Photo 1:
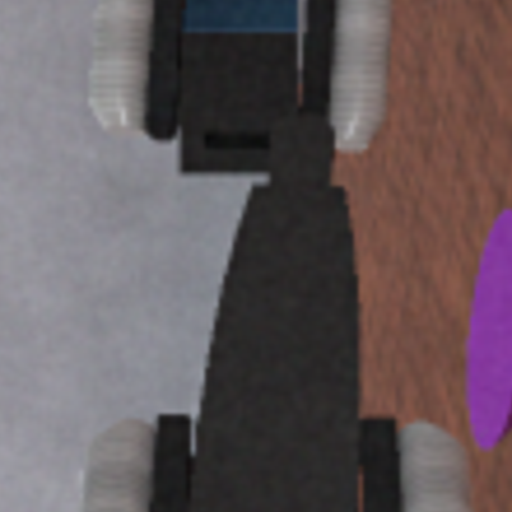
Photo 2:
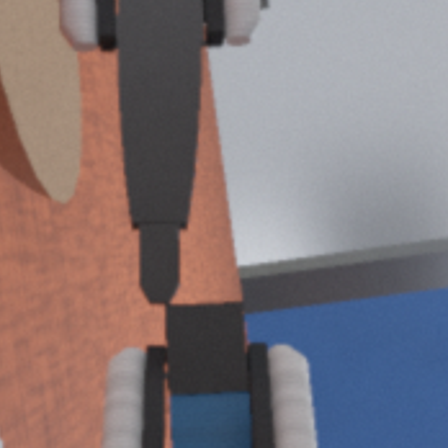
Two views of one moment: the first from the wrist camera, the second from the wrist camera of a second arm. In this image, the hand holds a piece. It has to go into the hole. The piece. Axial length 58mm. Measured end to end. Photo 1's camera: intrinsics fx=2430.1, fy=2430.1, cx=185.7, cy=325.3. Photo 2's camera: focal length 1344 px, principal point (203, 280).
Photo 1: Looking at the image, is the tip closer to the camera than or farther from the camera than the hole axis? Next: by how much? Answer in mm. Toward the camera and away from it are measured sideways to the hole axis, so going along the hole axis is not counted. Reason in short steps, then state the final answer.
Photo 1: tip at (304, 117), hole at (237, 143)
Photo 2: tip at (159, 303), hole at (202, 309)
Let g be the gap along the axis, d the offset away from photo 1's camera, and s the offset to the right in photo 1
s ≈ 4.5 mm
In photo 1 it looks -1.9 mm out along the axis: 0.6 g + 0.8 d - 0.02 s = -1.9
In photo 2 it looks 0.9 mm out along the axis: 0.97 g - 0.25 d + 0.01 s = 0.9
Solving: g = 0.3 mm, d = -2.4 mm
=> Closer, 2.4 mm

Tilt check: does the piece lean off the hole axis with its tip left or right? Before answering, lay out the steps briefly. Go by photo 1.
Tip at (304, 117)
30 mm back along its center line: (280, 435)
If it were straight, that would be at (305, 423)
The difference has a component of 25.4 px left
At about 17.2 px/mm, that's 25.4 / 17.2 = 1.5 mm
Its tail end leans asin(1.5 / 30) = 3° that way, so its tip points right
=> Right

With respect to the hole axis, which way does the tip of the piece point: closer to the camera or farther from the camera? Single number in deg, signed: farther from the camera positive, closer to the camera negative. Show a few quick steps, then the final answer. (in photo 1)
Tip at (304, 117)
30 mm back along its center line: (280, 435)
If it were straight, that would be at (305, 423)
The difference has a component of 13.1 px farther from the camera
At about 12.48 px/mm, that's 13.1 / 12.48 = 1.0 mm
Its tail end leans asin(1.0 / 30) = 2° that way, so its tip points closer to the camera
=> -2
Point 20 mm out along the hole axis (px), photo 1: (231, 337)
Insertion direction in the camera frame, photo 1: [0.04, -0.66, 0.75]
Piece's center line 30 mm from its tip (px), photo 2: (159, 41)
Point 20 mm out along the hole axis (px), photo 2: (192, 131)
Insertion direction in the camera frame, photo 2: [0.06, 0.96, -0.27]
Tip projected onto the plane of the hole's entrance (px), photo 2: (159, 305)
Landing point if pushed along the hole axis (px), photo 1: (304, 115)
